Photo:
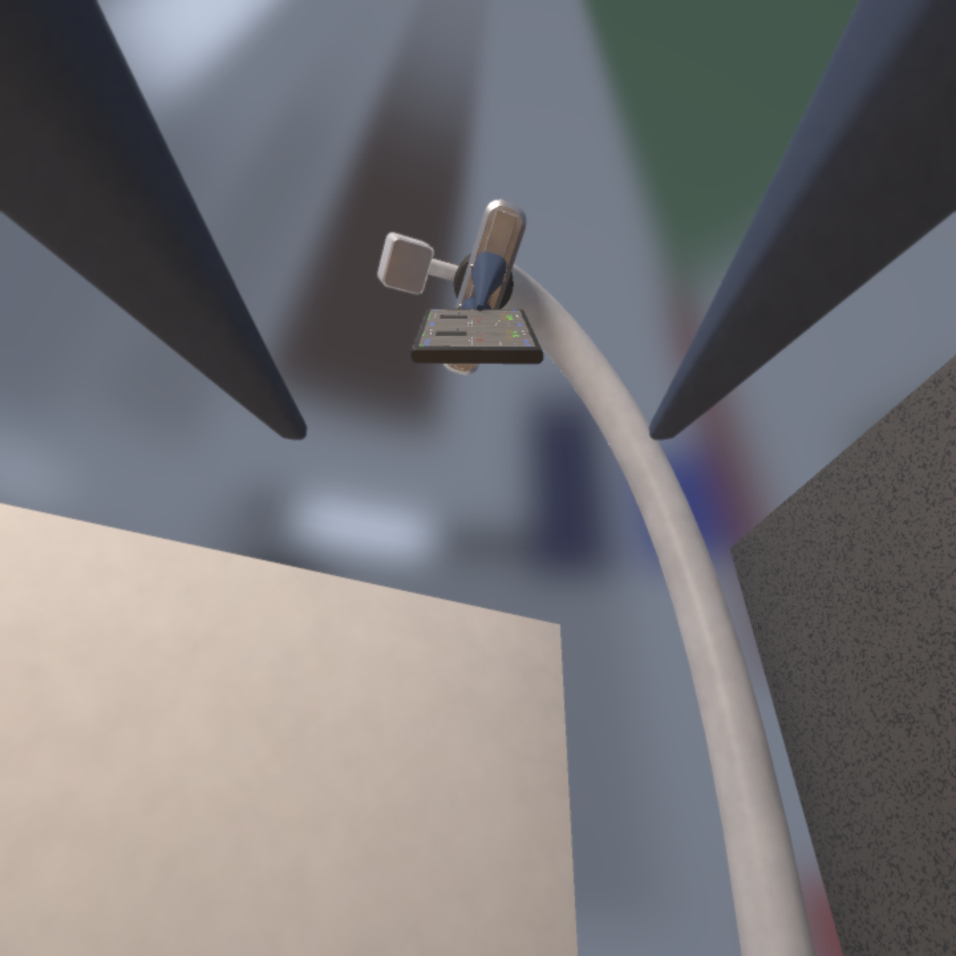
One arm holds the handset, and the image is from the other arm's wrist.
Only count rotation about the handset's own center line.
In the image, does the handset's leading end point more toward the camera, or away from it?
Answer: Toward
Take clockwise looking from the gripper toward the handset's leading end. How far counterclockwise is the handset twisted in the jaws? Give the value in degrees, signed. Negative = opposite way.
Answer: -18
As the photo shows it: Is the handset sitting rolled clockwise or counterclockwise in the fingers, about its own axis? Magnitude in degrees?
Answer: 18 degrees counterclockwise
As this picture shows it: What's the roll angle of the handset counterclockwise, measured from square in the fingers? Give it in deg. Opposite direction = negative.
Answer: +18
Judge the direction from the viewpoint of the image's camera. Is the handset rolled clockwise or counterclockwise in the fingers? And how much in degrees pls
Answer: 18 degrees counterclockwise
